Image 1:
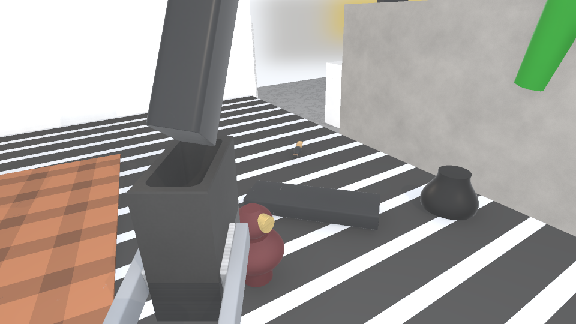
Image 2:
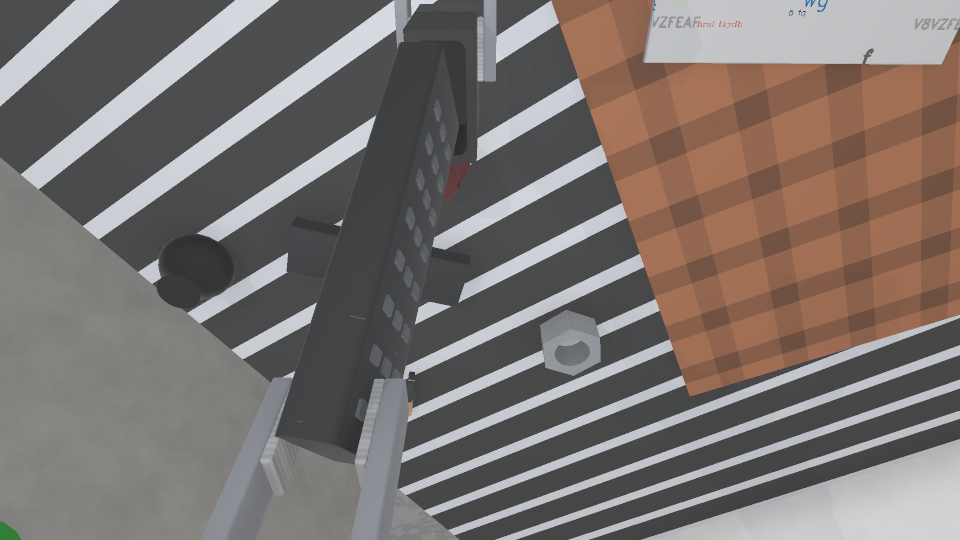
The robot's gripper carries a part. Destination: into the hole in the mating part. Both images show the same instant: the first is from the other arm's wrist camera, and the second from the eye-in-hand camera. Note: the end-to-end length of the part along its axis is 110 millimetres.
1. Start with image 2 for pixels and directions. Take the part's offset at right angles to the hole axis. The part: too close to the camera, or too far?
Too close
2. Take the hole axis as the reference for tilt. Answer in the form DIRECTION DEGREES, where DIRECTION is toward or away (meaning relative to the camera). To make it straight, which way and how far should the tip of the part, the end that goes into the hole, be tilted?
away 30
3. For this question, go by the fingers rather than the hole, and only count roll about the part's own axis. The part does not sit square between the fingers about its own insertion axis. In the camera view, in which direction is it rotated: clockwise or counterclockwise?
Counterclockwise
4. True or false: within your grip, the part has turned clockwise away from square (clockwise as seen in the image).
False
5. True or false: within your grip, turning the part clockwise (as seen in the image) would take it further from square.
False
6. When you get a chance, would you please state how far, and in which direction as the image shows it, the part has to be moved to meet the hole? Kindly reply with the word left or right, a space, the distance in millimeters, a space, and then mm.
right 4.4 mm
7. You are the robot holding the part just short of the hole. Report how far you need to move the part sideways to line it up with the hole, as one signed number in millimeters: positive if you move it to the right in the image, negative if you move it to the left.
+4.4 mm
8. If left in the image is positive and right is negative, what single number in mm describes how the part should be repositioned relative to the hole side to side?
-4.4 mm
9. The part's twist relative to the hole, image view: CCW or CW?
CCW
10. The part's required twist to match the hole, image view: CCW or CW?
CW
